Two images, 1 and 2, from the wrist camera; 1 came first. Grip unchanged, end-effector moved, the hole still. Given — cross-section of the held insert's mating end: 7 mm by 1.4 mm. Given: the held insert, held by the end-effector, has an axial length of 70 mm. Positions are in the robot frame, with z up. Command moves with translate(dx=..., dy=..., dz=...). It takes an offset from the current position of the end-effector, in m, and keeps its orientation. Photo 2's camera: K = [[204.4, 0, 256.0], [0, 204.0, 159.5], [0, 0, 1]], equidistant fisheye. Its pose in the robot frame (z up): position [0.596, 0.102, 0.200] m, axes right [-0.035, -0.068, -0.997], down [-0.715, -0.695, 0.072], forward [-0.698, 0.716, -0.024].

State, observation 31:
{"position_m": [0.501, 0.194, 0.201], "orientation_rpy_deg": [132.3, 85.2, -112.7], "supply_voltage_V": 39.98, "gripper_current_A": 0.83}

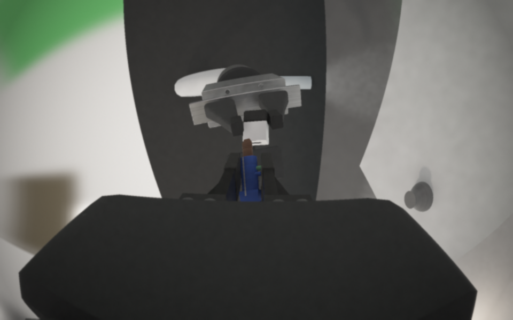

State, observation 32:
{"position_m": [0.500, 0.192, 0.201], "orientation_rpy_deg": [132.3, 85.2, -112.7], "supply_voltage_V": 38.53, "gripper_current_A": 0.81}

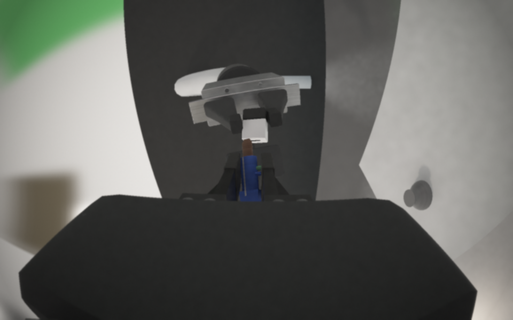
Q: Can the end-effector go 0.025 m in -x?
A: translate(dx=-0.025, dy=0.000, dz=0.000)
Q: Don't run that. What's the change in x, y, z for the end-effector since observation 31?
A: [-0.001, -0.002, 0.000]
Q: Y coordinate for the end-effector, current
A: 0.192 m
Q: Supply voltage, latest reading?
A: 38.53 V
